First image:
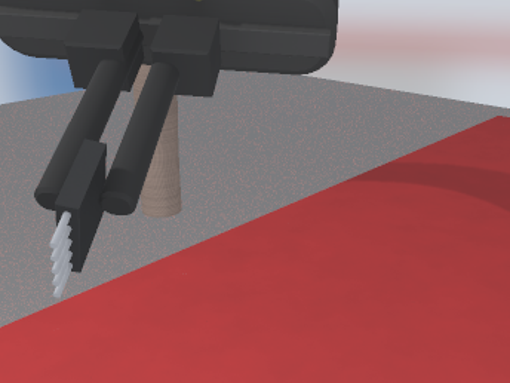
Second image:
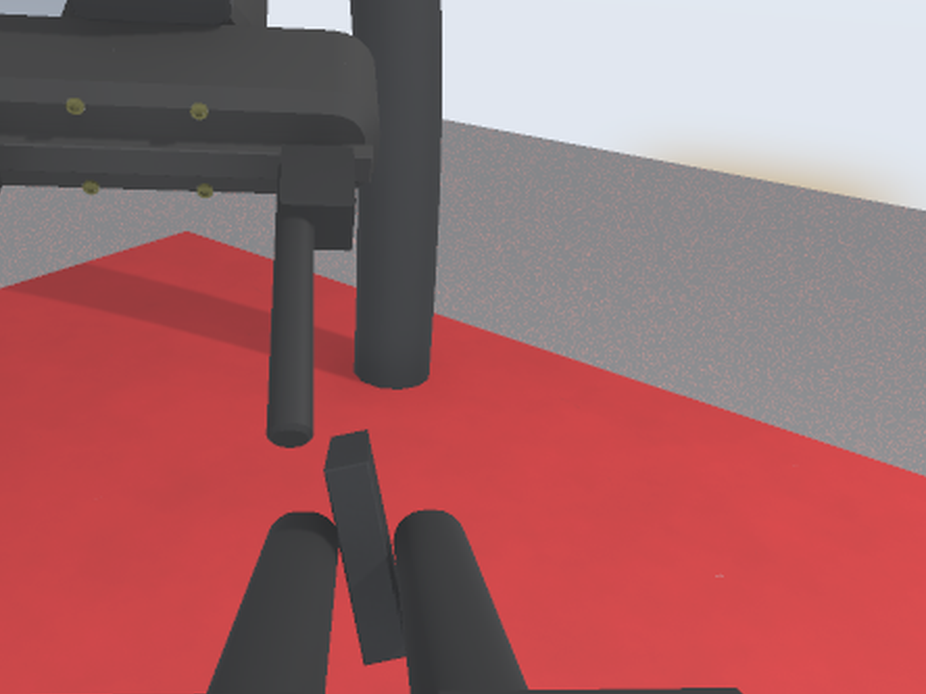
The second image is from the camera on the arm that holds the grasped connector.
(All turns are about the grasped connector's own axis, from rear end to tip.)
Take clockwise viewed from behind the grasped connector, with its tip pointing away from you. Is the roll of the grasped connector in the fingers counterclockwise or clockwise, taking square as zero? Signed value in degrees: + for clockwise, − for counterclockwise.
-11
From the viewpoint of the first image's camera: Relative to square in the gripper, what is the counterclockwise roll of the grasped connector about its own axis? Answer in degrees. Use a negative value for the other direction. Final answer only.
-11
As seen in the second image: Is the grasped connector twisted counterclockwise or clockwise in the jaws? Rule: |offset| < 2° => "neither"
Counterclockwise
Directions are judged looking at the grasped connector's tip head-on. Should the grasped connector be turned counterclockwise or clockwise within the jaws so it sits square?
Counterclockwise
